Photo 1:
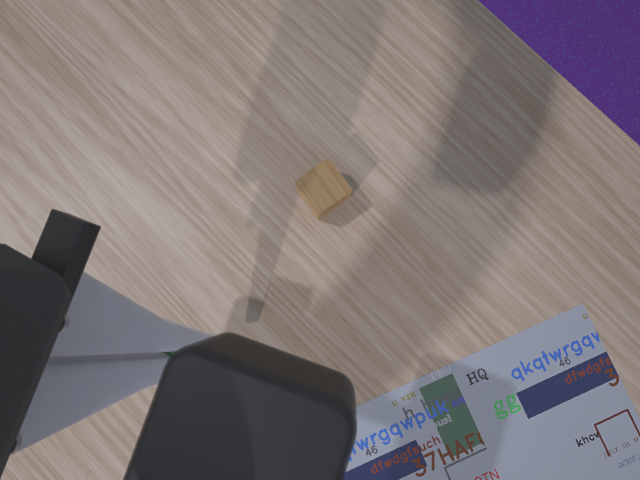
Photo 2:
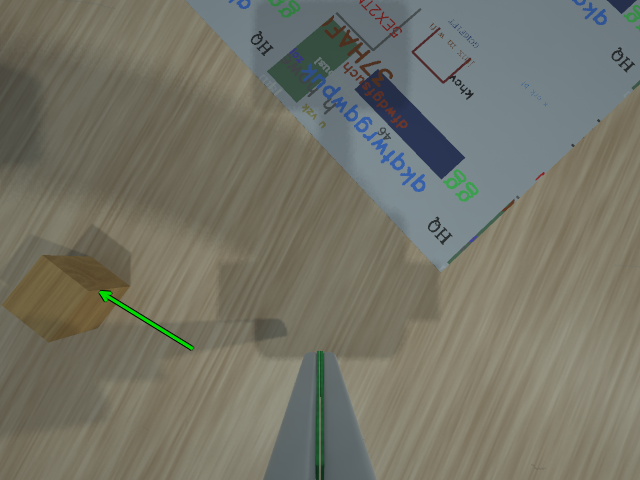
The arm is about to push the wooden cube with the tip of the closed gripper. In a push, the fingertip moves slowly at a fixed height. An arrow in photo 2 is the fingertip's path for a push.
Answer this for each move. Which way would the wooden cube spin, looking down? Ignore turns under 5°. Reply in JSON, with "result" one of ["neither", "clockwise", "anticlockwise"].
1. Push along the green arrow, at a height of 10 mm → {"result": "anticlockwise"}
